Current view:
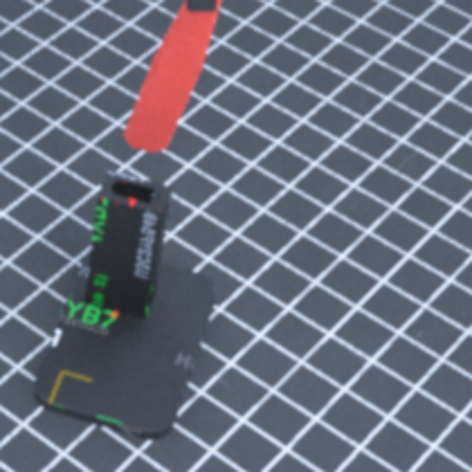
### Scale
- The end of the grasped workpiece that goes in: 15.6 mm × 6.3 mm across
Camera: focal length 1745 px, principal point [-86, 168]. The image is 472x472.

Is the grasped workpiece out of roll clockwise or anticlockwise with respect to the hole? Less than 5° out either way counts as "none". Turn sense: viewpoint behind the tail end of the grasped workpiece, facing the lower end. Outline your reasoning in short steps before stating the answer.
Across its lower end, its midline runs from [130, 142] to [156, 149]
Matched to the hole, that would run from [130, 140] to [155, 150]
So it's rolled about 8° anticlockwise
=> anticlockwise
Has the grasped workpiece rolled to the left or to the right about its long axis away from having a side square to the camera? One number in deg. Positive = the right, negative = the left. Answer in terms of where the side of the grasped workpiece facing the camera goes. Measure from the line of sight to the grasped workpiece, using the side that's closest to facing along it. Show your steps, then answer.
Across its lower end, its midline runs from [130, 142] to [156, 149]
Square to the camera, that would run from [130, 140] to [155, 150]
So it's rolled about 9° to the right
=> 9
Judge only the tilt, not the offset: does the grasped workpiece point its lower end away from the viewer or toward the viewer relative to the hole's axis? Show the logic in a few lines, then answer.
Lower end at [143, 145]
50 mm back along its center line: [181, 55]
If it were straight, that would be at [159, 33]
The difference has a component of 16.1 px toward the viewer
At about 1.98 px/mm, that's 16.1 / 1.98 = 8.1 mm
Its tail end leans asin(8.1 / 50) = 9° that way, so its lower end points away from the viewer
=> away
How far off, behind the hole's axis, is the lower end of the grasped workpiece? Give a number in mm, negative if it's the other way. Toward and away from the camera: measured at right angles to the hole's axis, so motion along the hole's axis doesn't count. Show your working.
Lower end at [143, 145], hole at [135, 191]
Gap along the axis ≈ 17.1 mm
Pushed straight in, it lands at [138, 181]
Its miss has a component of 10.7 px away from the viewer
Scale that way ≈ 1.99 px/mm
Offset = 10.7 / 1.99 = 5.4 mm
=> 5.4
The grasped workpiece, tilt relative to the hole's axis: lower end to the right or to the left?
left
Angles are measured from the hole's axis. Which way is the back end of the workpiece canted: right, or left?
It's canted right.
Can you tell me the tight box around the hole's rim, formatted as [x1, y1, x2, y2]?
[111, 180, 159, 203]
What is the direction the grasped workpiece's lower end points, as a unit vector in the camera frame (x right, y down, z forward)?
[-0.14, 0.57, 0.81]
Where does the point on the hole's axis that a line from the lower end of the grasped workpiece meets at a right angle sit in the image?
[140, 156]
